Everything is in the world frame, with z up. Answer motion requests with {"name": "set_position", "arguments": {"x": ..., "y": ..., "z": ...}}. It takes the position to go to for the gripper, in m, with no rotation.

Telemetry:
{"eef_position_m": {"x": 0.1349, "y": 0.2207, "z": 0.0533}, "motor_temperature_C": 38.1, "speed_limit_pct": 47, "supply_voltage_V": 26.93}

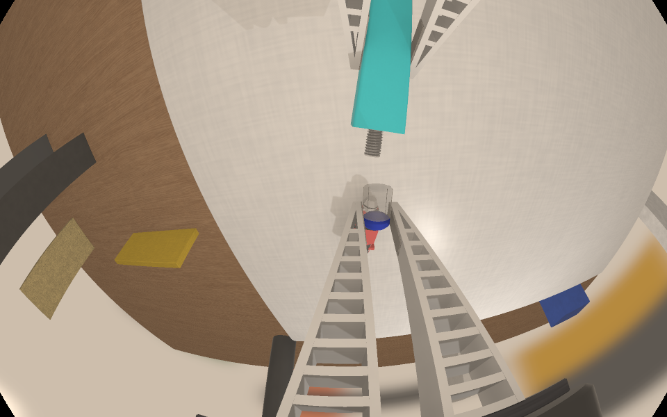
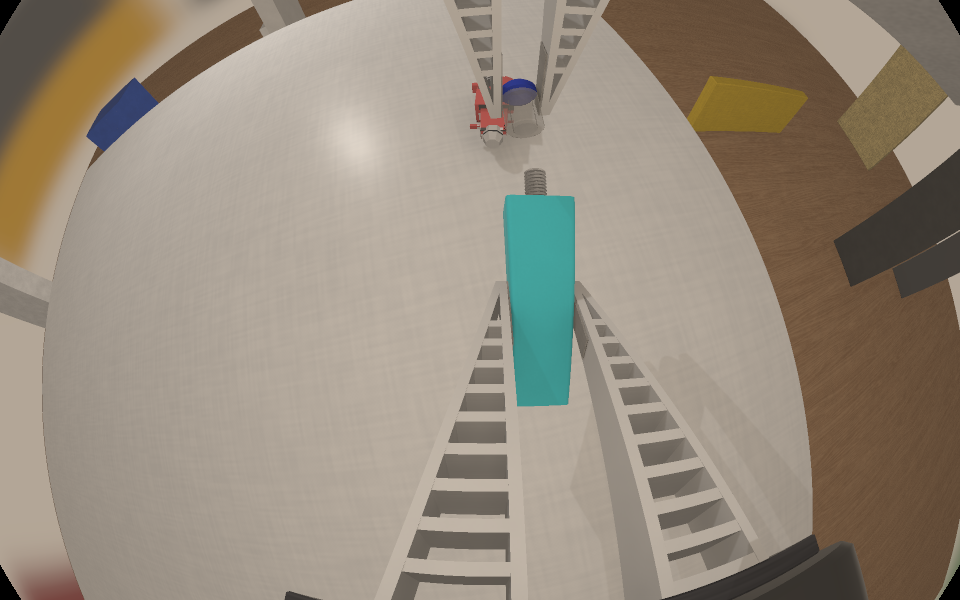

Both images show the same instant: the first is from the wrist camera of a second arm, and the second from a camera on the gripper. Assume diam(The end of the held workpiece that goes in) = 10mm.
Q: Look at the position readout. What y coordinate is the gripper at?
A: 0.2207 m
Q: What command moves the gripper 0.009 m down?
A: {"name": "set_position", "arguments": {"x": 0.1349, "y": 0.2207, "z": 0.0443}}
